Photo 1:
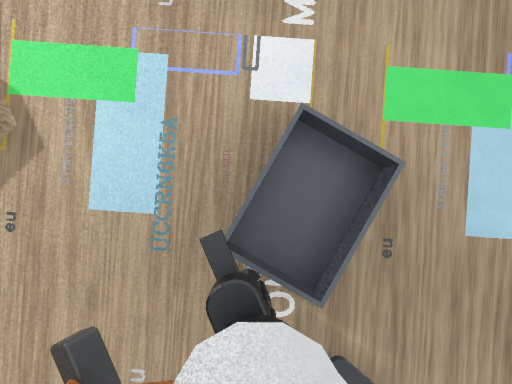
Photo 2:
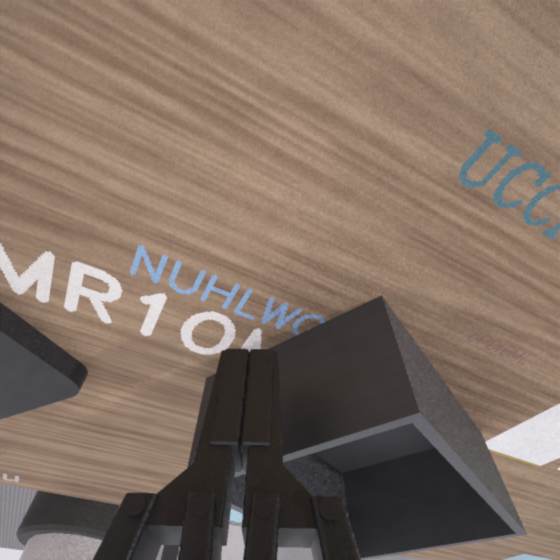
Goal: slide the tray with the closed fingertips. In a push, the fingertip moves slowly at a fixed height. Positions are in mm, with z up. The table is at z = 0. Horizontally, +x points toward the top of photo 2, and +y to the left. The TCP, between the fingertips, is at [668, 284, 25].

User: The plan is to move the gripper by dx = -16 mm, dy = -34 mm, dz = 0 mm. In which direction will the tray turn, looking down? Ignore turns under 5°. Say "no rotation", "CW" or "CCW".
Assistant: CW
